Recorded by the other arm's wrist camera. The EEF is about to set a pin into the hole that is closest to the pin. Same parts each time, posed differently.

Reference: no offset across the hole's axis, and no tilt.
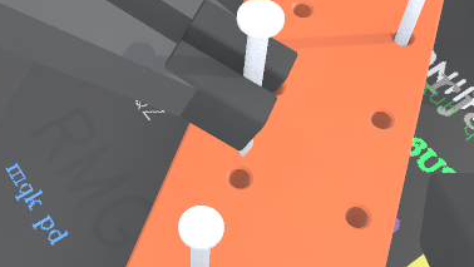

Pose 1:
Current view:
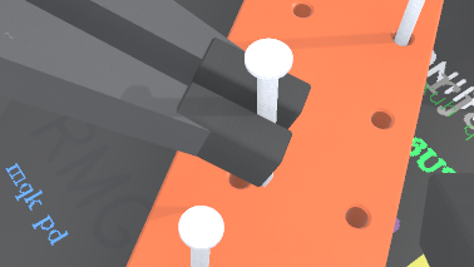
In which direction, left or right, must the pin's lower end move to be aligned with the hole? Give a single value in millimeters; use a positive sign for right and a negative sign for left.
-6
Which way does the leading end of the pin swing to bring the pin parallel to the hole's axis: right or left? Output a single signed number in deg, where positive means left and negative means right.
4
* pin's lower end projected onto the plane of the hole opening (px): (261,200)

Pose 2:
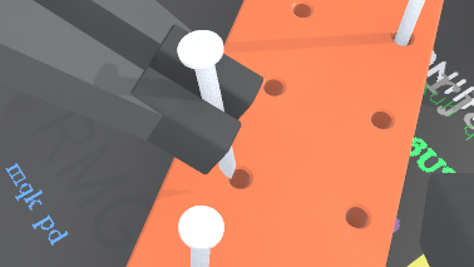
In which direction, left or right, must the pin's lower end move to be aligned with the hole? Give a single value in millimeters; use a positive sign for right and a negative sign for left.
2
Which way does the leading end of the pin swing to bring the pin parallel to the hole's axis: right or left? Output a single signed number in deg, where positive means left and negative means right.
9
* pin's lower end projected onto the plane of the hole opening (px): (229,186)
